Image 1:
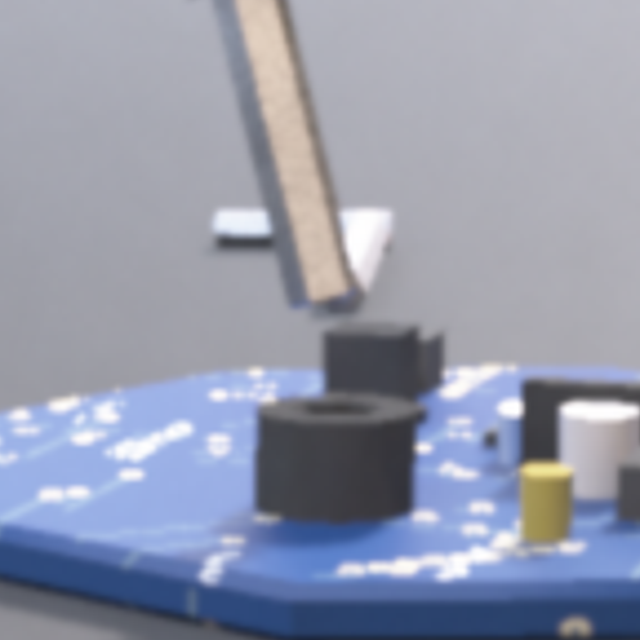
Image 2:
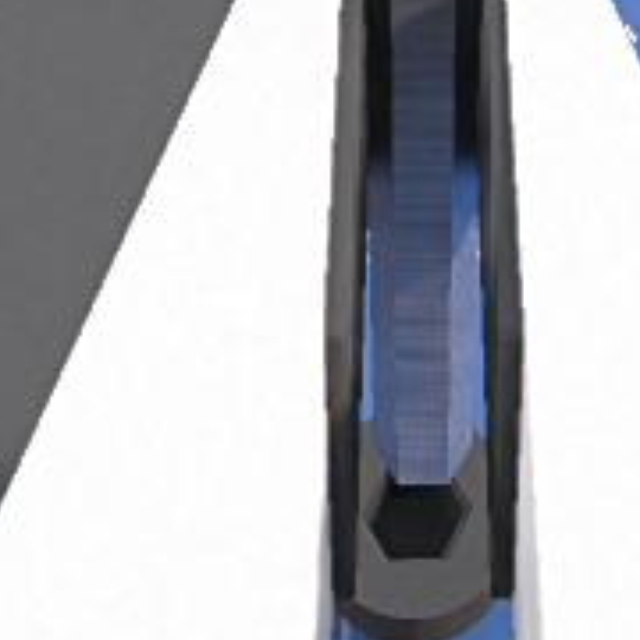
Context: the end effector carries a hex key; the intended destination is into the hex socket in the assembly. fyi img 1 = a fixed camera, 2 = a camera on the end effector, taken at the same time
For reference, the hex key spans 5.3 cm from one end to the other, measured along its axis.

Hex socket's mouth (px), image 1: [336, 407]
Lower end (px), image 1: [324, 300]
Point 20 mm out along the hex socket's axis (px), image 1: [340, 110]
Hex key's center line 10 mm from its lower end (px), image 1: [288, 156]
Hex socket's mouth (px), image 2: [413, 510]
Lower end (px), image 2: [422, 449]
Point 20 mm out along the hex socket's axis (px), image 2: [411, 389]
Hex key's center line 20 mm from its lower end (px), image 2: [423, 198]
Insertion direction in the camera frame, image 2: [0.00, 0.57, 0.82]
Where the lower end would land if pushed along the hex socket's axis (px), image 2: [422, 489]
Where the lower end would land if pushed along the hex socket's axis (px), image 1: [323, 405]
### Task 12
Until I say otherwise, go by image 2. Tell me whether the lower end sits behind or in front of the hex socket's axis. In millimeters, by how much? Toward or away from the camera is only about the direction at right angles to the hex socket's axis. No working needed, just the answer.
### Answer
1 mm behind
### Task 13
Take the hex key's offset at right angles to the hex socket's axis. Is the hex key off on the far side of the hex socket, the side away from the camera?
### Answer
Yes
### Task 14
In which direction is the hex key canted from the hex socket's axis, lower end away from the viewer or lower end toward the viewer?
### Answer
Toward
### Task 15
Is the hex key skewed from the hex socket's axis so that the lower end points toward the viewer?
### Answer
Yes
